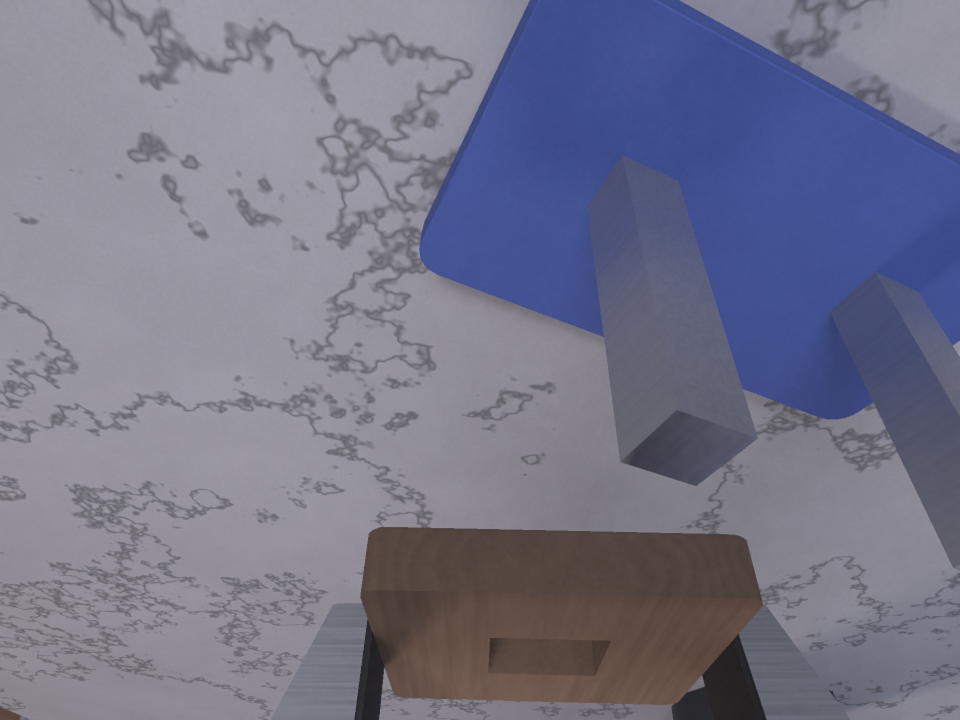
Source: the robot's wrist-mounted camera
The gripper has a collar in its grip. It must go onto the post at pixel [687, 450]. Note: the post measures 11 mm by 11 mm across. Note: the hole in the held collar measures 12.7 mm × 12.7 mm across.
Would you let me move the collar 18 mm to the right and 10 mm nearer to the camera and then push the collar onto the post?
Not yet. Tilt the collar's tail end 3° nearer to the camera, pivoting on its leading end. Roll it 24° clockwise, as seen from its tail end. Then make that move, and push it straight on.
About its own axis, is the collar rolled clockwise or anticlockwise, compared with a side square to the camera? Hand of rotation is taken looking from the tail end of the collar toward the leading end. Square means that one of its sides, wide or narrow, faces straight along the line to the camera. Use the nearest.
clockwise
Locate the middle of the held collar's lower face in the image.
x=543, y=601
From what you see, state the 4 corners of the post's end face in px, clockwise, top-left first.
x=620, y=462, x=676, y=409, x=758, y=438, x=696, y=486
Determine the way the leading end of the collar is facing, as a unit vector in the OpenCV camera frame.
[0.03, -0.76, 0.65]
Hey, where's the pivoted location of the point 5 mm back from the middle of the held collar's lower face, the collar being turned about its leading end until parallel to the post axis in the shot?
x=544, y=644
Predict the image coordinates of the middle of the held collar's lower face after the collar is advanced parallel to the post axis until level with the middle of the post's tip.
x=540, y=508
